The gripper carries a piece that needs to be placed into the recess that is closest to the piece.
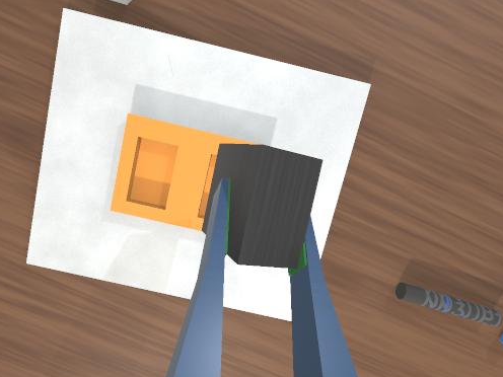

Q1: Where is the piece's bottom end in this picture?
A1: (234, 191)

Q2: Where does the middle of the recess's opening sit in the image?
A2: (223, 190)

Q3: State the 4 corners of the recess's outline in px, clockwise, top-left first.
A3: (211, 153), (251, 163), (235, 226), (197, 217)

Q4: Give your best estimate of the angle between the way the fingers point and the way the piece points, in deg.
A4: 52.8

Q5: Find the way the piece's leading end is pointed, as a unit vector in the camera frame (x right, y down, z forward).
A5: [-0.38, -0.14, 0.91]

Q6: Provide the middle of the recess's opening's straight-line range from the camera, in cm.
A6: 20.0 cm

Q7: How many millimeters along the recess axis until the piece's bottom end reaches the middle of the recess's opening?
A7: Can't tell exactly from nearly end-on: probably 34 to 55 mm. A side view would settle it.

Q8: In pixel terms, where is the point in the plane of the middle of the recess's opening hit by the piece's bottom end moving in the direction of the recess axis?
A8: (234, 178)

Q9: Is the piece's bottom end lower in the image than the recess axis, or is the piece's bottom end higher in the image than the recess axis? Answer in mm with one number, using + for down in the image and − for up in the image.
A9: -7.7

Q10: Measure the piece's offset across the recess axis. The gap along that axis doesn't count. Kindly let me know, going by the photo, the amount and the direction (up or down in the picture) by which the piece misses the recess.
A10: Up, 7.7 mm

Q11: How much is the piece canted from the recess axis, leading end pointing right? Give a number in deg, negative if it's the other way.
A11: -22.2

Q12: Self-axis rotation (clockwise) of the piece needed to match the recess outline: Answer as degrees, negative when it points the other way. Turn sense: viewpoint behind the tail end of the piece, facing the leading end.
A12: 0.4

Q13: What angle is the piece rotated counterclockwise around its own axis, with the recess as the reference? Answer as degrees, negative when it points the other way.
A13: 0.4

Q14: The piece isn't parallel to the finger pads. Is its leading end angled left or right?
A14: left
